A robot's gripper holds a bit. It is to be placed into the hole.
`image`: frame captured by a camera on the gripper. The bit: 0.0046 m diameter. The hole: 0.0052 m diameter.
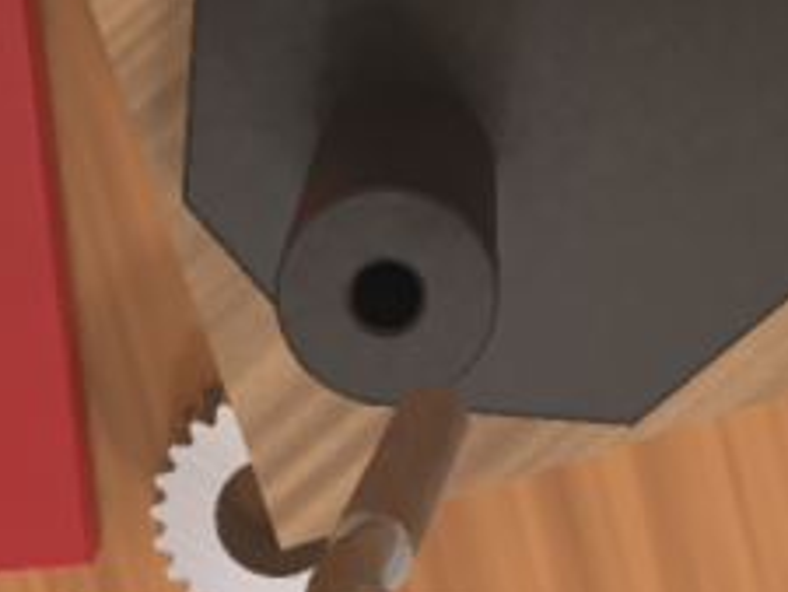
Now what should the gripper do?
Tilt the bit's tail end 5 degrees to the right, pivoting on its leading end. Move the bit 4.1 mm to the left and 0.7 mm toward the bottom of the picture. Then guide it straight in.
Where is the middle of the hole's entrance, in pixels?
(386, 297)
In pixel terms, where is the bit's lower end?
(432, 418)
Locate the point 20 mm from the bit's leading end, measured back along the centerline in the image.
(393, 502)
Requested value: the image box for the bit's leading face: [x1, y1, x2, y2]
[403, 389, 462, 446]
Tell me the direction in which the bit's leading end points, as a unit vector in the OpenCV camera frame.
[0.16, -0.17, 0.97]
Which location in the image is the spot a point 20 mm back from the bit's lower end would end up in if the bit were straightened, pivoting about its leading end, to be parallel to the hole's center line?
(426, 509)
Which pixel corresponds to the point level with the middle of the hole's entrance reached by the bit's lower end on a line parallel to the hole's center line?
(441, 288)
